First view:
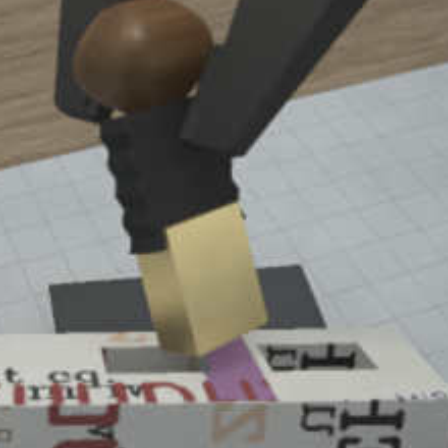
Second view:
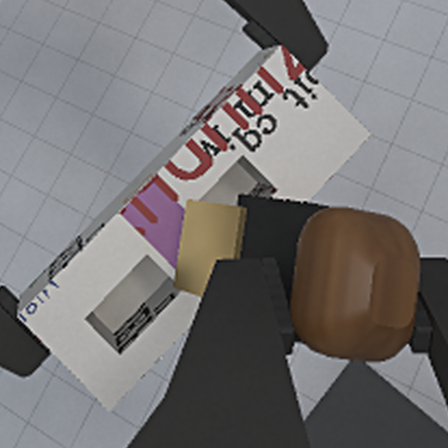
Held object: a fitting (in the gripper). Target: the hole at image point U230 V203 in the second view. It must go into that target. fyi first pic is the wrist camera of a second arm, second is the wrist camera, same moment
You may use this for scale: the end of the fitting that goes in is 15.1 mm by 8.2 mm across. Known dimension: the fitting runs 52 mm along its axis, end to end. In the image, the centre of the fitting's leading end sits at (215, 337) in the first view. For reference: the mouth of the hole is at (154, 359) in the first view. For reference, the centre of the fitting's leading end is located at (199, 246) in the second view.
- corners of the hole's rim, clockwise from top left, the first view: (100, 347), (200, 345), (212, 372), (106, 374)
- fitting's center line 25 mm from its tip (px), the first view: (175, 180)
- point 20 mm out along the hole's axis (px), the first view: (158, 236)
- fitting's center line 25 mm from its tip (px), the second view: (276, 264)
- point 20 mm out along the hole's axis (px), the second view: (253, 215)
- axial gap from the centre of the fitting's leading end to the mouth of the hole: 3.2 mm
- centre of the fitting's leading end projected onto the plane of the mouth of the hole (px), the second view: (197, 243)
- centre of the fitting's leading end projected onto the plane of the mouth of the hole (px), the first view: (214, 356)
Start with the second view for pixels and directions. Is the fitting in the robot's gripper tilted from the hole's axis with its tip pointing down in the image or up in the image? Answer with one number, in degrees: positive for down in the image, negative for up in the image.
1
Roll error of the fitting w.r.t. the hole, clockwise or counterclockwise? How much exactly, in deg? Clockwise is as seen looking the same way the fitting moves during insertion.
34° counterclockwise
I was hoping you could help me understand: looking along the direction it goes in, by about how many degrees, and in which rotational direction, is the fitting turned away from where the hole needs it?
34° counterclockwise
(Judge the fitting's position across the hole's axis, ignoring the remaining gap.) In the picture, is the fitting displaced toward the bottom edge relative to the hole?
Yes
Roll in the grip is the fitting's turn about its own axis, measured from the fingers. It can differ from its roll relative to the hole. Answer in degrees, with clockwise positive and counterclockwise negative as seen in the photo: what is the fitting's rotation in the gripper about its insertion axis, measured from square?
+11°
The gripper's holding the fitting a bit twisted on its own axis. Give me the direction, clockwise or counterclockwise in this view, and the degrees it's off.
Clockwise, 11°
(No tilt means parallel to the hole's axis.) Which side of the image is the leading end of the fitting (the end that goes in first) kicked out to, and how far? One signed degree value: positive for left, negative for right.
18°
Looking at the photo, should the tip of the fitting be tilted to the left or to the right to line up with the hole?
To the right.
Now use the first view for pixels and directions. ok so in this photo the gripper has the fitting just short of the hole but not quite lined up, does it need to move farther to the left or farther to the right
farther to the left
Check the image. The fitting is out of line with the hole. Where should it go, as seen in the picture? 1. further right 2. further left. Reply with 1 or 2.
2
